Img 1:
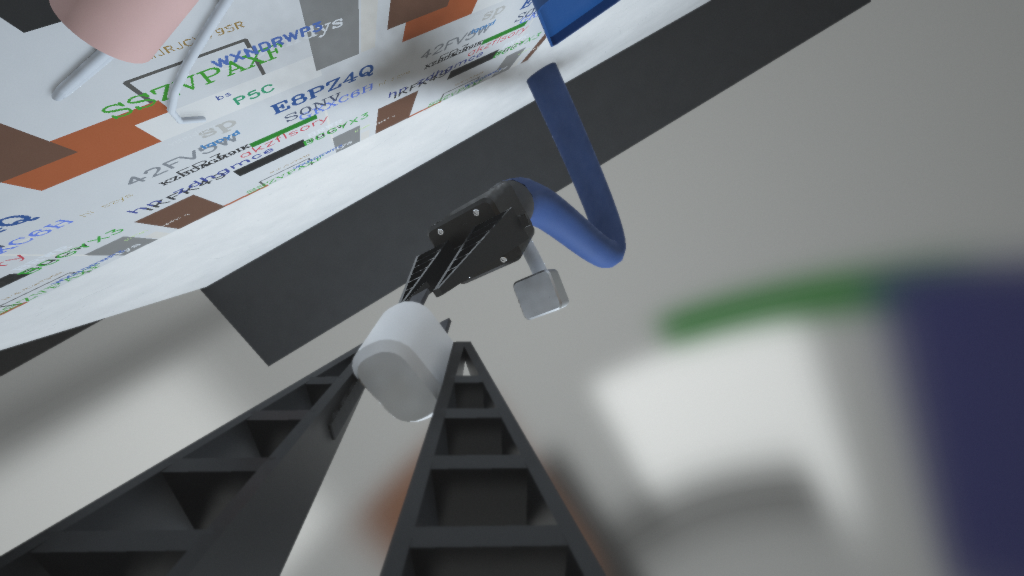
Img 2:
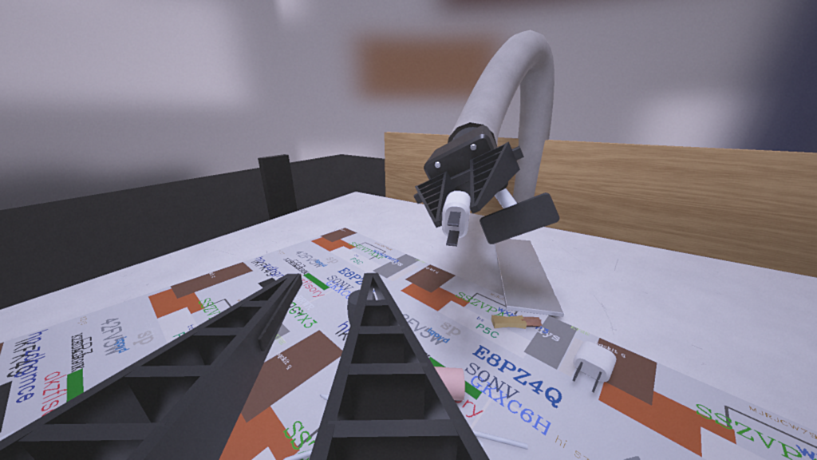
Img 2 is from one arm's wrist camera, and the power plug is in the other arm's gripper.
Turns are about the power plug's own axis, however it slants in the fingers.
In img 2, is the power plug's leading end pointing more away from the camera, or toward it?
Toward

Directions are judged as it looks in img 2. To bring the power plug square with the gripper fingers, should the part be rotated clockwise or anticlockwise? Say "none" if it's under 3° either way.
Anticlockwise

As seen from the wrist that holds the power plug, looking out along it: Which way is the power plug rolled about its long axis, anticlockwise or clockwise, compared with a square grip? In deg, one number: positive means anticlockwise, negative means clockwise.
29

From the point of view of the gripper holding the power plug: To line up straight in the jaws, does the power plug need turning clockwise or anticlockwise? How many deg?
Clockwise, 29°
